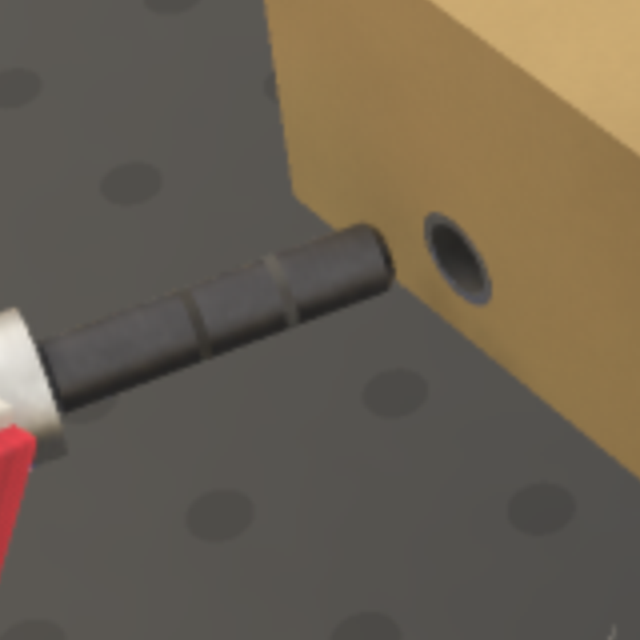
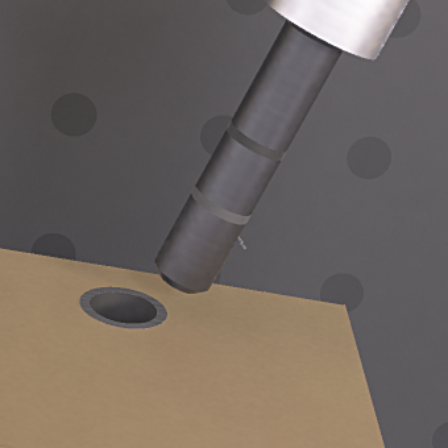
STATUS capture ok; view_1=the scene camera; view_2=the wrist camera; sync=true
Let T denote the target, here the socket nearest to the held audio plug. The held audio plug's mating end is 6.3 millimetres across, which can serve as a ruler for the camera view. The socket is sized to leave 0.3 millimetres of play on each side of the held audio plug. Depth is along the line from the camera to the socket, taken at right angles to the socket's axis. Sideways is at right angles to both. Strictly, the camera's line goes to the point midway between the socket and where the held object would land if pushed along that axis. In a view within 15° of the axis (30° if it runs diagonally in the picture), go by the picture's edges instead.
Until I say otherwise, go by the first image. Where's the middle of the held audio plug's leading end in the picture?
(385,252)
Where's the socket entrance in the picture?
(457,259)
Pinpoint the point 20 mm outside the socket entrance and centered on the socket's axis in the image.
(264,382)
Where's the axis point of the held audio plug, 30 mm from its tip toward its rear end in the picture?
(40,381)
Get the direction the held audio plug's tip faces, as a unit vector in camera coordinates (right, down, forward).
[0.88, -0.31, 0.37]
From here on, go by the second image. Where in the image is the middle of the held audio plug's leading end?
(178,281)
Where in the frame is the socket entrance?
(123,307)
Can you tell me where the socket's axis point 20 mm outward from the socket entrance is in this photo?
(159,124)
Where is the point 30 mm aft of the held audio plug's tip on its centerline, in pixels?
(319,26)
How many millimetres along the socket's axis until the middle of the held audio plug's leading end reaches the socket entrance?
4 mm
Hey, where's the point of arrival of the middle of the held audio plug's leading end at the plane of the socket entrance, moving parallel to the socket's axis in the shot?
(171,315)
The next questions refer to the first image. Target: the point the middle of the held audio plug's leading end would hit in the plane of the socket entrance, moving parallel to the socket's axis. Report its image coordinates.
(420,230)
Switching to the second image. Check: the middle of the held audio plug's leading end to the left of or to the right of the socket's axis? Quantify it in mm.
right, 5 mm
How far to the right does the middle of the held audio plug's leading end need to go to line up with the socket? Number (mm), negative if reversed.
-5
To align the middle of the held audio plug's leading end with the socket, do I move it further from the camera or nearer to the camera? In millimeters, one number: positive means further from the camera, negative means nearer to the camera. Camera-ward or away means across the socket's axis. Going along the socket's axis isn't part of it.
0
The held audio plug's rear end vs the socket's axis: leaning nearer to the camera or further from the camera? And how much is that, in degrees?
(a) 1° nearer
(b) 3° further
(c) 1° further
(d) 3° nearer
b
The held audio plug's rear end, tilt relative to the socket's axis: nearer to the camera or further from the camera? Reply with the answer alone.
further
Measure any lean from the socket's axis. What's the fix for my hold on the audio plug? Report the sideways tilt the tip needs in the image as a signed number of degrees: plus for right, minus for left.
17°
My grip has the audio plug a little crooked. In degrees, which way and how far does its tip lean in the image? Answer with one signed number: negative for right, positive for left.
17°
